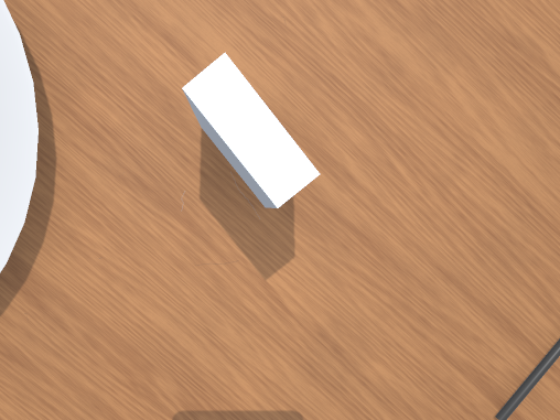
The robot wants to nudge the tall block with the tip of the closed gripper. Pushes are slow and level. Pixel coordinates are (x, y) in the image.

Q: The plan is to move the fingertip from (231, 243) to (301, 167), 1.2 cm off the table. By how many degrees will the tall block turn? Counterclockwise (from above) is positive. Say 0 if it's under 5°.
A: 43
